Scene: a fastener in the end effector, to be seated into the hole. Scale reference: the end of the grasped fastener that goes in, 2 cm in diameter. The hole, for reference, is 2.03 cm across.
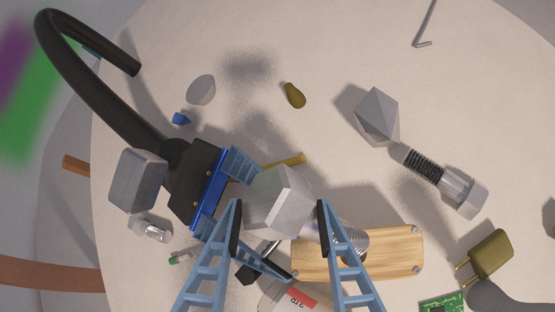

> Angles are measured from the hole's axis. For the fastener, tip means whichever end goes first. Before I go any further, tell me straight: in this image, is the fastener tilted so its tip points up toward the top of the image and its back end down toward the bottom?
No
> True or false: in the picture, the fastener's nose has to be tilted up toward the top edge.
True
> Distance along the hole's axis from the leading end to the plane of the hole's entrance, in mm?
Can't tell exactly when looking along the axis: roughly 0 to 13 mm. A side view would help.
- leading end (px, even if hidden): (357, 244)
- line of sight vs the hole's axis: 7°
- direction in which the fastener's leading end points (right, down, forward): [0.73, 0.49, 0.48]
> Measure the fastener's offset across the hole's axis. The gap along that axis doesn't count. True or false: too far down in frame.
False
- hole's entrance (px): (353, 253)
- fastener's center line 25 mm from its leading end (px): (336, 234)
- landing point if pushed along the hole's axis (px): (359, 243)
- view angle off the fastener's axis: 34°
